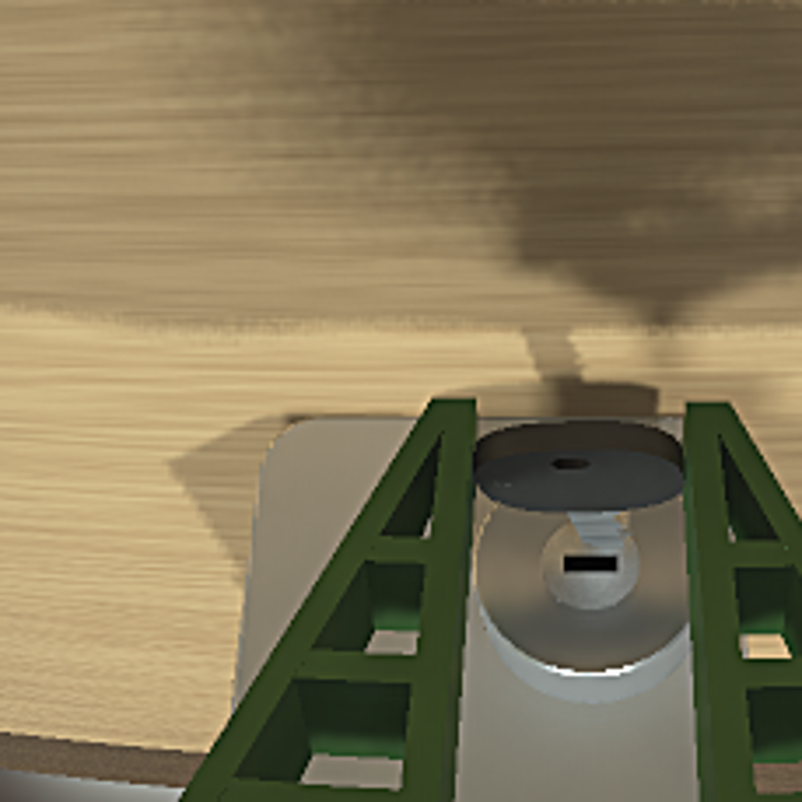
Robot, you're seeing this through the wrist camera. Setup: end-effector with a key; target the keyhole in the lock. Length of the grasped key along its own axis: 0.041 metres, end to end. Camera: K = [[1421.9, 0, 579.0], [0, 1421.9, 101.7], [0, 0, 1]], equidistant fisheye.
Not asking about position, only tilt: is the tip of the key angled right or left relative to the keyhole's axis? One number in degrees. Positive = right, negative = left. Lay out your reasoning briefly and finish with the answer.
Tip at (612, 540)
30 mm back along its center line: (579, 468)
If it were straight, that would be at (608, 440)
The difference has a component of 30.9 px left
At about 9.18 px/mm, that's 30.9 / 9.18 = 3.4 mm
Its rear end leans asin(3.4 / 30) = 7° that way, so its tip points right
Final answer: 7

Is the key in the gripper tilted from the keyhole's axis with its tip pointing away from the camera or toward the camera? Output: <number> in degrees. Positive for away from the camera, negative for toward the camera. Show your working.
If it were straight, the key would be seen about 22° from end-on
It's seen about 17° from end-on
Its rear end leans 22 - 17 = 5° toward the camera, so its tip points away from the camera
Final answer: 5

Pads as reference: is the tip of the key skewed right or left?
right

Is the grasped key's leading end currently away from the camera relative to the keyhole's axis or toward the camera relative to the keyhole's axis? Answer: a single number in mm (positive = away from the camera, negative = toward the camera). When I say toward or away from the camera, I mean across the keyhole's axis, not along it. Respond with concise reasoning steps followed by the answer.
Tip at (612, 540), keyhole at (590, 563)
Gap along the axis ≈ 0.4 mm
Pushed straight in, it lands at (612, 541)
Its miss has a component of 20.6 px away from the camera
Scale that way ≈ 7.19 px/mm
Offset = 20.6 / 7.19 = 2.9 mm
Final answer: 2.9

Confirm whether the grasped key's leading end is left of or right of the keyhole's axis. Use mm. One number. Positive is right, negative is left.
3.0

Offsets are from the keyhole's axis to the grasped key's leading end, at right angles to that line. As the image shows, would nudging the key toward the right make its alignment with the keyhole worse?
Yes

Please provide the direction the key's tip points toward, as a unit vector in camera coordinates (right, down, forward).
[0.14, 0.54, 0.83]

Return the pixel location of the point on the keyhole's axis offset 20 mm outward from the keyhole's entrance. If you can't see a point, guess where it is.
(585, 502)
